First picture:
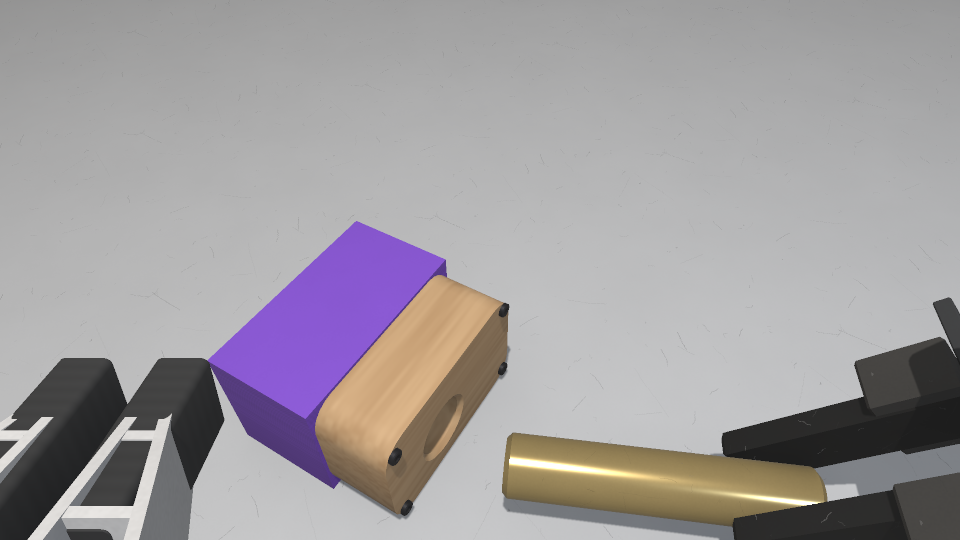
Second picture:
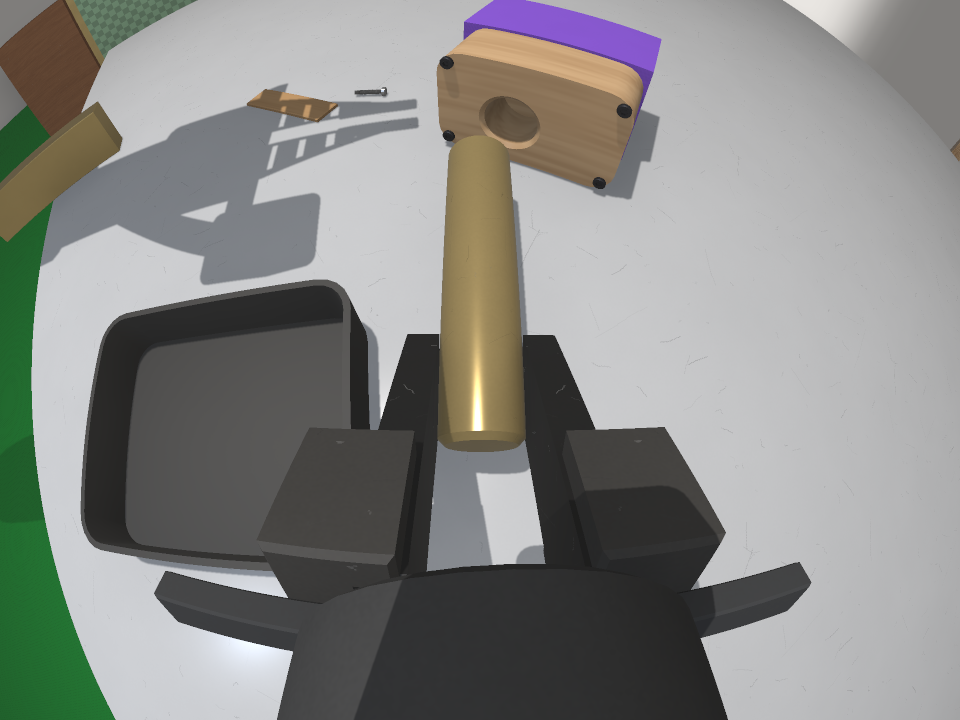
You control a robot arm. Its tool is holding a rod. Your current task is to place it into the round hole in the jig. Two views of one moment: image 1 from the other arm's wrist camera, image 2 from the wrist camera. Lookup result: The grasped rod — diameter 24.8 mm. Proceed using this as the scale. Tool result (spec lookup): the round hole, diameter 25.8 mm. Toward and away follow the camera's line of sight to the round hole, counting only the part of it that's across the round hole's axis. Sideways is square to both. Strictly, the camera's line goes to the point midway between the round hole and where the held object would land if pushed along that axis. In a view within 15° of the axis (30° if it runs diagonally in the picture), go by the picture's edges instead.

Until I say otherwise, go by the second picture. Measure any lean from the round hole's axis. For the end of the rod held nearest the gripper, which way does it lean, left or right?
right

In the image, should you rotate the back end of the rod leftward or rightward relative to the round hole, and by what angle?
Leftward, 21°

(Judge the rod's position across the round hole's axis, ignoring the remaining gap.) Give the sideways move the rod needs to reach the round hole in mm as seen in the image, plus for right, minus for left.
+3 mm

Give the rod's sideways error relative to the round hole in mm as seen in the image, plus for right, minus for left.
-3 mm

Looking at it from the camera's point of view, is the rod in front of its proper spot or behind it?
front

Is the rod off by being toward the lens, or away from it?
Toward the lens, 1 mm.
